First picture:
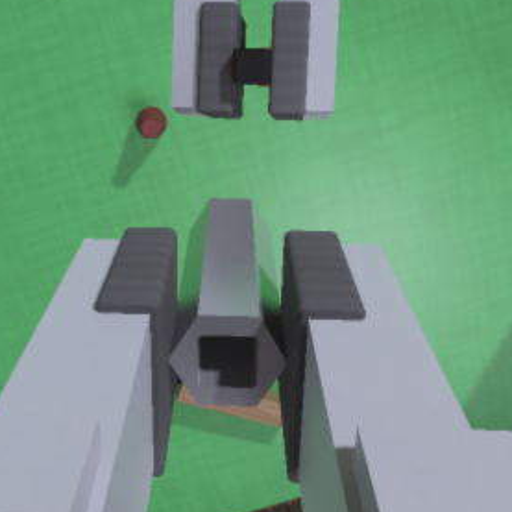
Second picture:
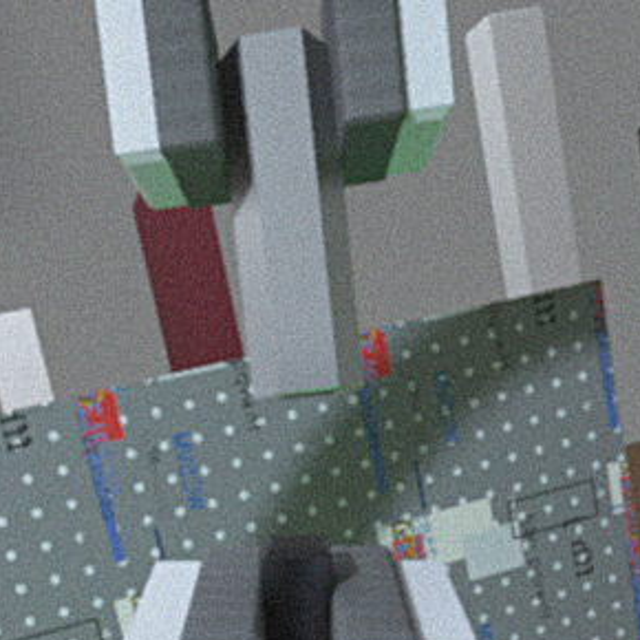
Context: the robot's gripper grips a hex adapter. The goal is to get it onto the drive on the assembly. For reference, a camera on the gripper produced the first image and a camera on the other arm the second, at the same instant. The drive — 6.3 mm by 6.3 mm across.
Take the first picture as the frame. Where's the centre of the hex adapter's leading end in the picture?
(230, 231)

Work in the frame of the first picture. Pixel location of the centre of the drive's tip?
(250, 66)

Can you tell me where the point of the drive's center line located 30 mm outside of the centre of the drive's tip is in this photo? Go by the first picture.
(231, 65)

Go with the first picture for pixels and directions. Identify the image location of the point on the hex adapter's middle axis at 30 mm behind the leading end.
(228, 319)

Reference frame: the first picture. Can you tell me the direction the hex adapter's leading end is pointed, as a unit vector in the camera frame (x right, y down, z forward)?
[0.07, -0.34, 0.94]

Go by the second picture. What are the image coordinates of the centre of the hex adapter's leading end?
(309, 394)

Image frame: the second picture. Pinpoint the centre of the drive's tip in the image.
(297, 541)

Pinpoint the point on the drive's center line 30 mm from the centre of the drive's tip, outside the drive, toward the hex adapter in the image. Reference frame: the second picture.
(295, 199)

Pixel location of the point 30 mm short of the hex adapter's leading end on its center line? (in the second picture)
(281, 141)

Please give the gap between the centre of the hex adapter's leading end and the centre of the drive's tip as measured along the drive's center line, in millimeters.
11.4 mm

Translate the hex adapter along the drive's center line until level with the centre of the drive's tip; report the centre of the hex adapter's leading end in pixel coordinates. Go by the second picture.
(309, 486)

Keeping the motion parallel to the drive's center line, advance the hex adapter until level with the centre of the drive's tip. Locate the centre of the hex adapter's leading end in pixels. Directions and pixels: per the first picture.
(237, 216)

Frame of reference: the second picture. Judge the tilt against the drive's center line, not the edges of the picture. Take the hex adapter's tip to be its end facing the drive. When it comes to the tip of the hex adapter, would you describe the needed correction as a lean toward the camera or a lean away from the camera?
Away

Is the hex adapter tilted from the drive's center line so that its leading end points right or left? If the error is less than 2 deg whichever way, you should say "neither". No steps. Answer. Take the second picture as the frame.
Right

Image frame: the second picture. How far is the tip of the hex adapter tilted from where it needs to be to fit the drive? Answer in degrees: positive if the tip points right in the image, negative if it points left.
+6°

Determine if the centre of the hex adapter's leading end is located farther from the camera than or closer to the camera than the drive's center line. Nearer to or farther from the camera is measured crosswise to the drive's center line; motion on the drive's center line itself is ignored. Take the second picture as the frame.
Farther

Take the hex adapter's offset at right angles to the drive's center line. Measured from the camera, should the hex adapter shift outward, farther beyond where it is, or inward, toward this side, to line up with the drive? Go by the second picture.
Inward

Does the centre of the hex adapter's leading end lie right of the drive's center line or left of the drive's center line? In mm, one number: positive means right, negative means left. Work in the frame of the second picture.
1.3

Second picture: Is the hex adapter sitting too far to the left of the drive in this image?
No

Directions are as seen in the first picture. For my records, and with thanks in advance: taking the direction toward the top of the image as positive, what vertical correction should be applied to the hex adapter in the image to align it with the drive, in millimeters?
+26.9 mm

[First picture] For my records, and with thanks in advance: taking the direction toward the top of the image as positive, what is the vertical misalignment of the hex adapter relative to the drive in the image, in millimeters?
-26.9 mm
